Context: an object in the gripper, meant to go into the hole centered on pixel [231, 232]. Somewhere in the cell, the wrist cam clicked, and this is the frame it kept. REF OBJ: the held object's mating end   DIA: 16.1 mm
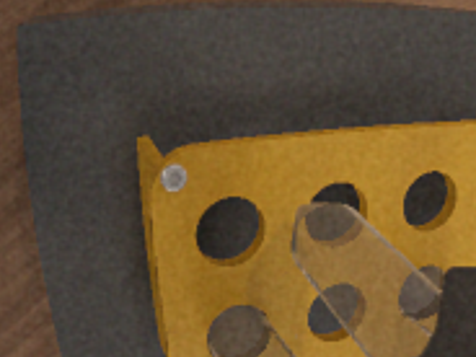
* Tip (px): (304, 212)
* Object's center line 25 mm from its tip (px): (349, 264)
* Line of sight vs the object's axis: 31.2°
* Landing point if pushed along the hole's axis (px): (288, 199)
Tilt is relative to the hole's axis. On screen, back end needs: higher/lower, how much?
Higher, 4.7°
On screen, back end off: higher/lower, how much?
Lower, 4.7°
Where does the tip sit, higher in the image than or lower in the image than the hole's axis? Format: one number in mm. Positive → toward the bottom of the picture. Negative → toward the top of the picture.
-4
